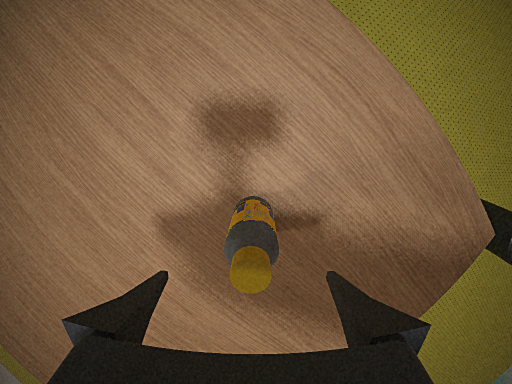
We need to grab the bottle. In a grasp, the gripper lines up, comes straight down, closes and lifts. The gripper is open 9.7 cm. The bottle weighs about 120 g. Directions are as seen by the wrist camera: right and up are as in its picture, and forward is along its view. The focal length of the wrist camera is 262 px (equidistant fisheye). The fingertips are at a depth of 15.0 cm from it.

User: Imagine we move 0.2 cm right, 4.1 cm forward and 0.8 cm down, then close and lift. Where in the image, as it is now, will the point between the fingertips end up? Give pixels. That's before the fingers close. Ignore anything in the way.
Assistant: (250, 269)

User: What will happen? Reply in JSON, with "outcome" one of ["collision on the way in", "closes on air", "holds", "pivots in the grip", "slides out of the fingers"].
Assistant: {"outcome": "holds"}

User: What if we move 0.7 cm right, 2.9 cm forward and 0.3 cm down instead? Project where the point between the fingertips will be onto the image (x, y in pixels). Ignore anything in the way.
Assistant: (258, 267)

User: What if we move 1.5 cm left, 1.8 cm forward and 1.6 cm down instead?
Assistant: (224, 290)
